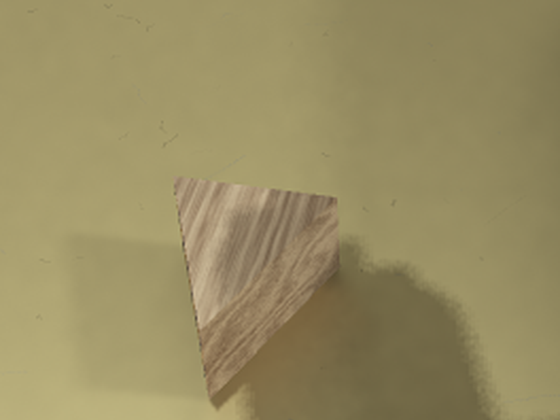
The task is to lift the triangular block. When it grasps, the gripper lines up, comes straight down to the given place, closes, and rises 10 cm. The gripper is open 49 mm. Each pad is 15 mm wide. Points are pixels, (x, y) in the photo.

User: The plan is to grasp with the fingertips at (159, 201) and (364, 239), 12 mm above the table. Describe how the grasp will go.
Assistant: It's held firmly, and lifts cleanly.
